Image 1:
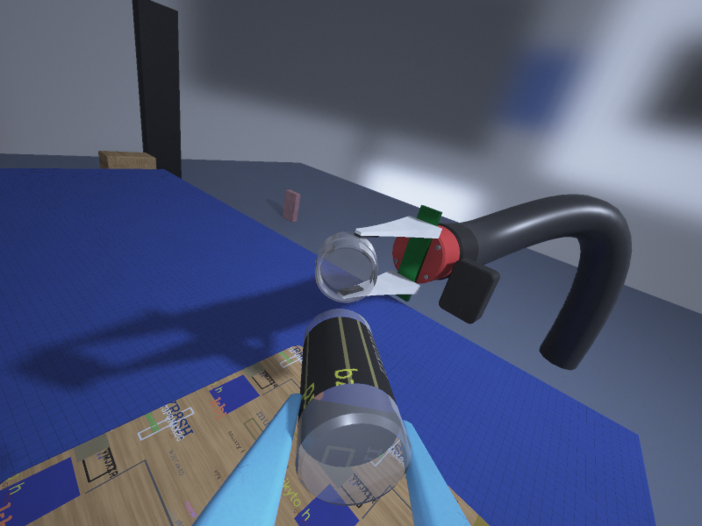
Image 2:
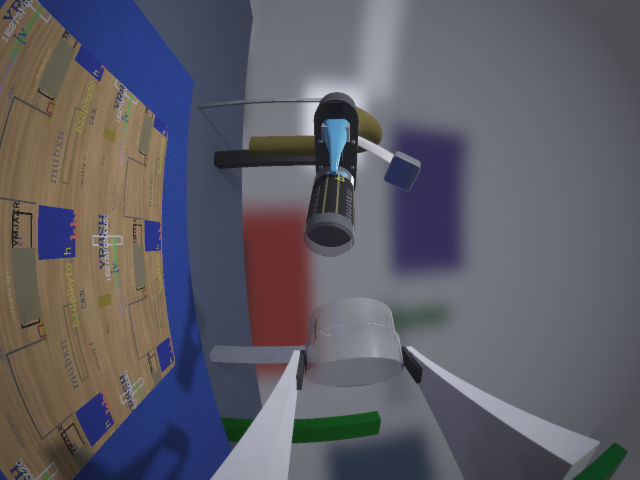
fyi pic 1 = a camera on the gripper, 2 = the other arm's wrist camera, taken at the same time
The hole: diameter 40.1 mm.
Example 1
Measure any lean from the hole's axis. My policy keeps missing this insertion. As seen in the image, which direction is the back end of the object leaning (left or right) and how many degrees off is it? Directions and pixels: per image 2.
Right, 6 degrees
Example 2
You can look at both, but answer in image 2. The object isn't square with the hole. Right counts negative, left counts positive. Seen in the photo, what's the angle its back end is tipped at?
-6°
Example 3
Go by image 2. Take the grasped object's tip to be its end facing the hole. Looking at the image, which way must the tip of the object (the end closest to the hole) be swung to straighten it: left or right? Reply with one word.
right
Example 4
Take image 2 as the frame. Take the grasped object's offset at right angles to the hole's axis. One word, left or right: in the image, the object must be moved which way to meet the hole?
right
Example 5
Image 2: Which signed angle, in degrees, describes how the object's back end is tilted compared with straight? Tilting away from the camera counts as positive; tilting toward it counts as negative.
-5°
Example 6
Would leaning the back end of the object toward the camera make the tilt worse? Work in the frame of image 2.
Yes
